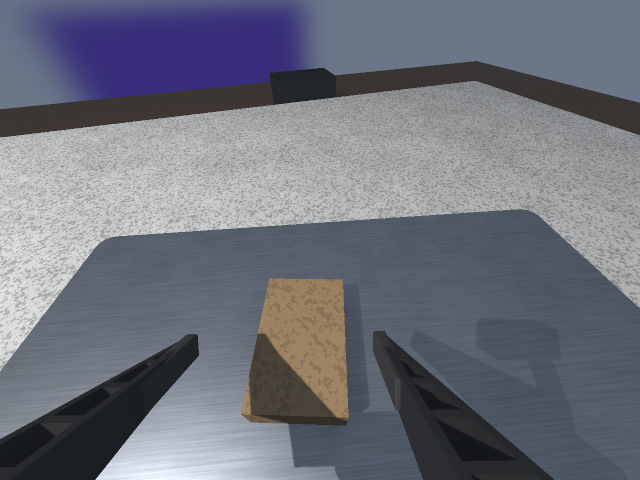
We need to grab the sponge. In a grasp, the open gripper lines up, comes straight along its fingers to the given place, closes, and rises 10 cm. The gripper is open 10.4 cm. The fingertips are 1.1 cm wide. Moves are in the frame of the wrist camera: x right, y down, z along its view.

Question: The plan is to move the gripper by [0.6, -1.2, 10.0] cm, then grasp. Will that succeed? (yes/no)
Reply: yes
